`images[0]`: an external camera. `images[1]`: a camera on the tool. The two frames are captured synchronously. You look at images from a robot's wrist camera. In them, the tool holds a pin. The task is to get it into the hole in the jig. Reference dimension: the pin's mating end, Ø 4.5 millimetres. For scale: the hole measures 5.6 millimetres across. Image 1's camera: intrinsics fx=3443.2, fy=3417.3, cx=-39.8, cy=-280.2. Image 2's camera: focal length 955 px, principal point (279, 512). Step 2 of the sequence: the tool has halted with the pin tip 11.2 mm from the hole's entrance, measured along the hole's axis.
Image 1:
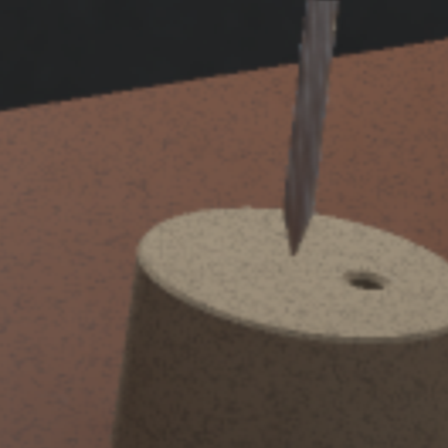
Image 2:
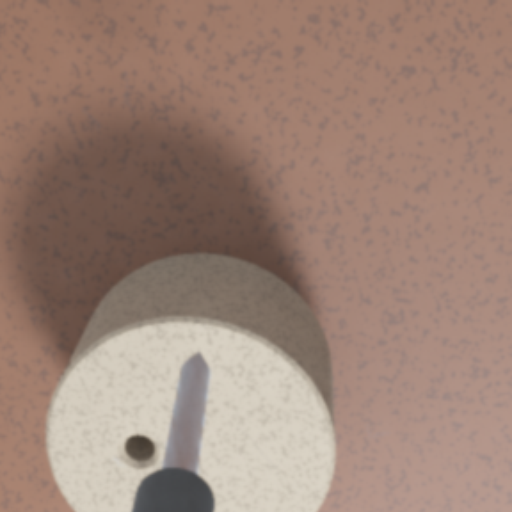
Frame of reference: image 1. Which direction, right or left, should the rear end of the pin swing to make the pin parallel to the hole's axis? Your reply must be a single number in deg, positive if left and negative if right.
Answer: -2
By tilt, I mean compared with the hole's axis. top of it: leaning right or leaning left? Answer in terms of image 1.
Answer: left
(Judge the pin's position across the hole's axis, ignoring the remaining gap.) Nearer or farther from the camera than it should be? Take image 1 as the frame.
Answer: nearer
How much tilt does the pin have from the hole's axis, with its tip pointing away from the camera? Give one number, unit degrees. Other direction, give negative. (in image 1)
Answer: 0
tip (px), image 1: (293, 255)
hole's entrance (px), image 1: (366, 280)
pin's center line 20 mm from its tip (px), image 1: (308, 124)
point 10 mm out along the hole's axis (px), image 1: (376, 218)
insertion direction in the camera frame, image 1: [-0.12, 0.97, 0.22]
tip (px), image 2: (198, 353)
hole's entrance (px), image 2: (138, 450)
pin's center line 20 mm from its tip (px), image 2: (188, 414)
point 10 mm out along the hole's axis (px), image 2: (129, 480)
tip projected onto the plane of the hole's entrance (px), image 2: (205, 324)
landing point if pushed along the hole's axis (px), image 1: (282, 327)
